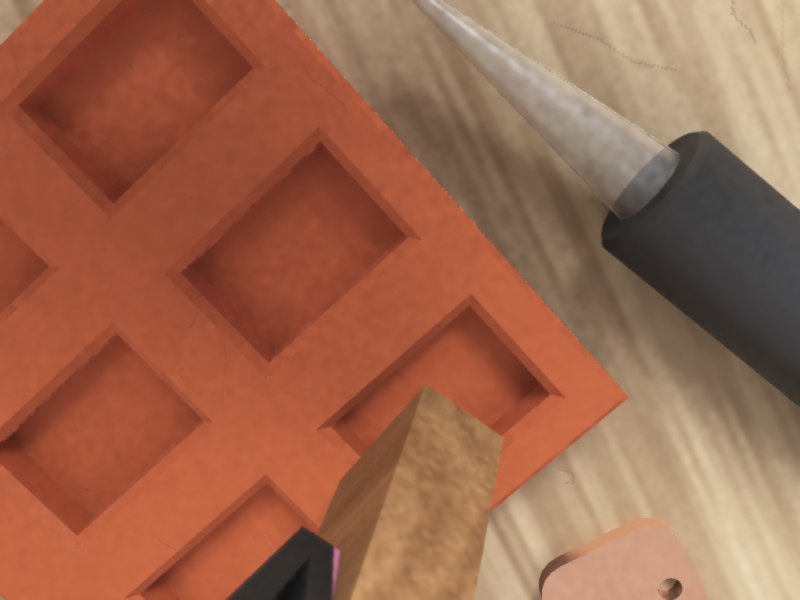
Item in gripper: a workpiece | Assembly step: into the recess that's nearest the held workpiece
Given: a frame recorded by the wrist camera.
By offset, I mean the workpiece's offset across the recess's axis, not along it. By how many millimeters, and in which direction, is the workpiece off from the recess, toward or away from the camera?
3 mm away from the camera
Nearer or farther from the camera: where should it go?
nearer
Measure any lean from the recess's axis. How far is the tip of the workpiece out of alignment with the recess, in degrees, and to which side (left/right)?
14 degrees, right
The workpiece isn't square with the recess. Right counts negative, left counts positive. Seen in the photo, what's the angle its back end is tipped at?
14°
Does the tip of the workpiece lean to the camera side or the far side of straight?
It leans to the camera side, by 15°.
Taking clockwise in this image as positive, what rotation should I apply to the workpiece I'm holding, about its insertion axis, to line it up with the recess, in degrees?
+12°
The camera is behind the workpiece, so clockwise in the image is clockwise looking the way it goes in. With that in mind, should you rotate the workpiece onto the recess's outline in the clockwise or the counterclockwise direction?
Rotate it in the clockwise direction.
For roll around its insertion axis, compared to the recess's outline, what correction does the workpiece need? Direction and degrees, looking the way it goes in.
Clockwise 12°
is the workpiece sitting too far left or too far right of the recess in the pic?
too far left
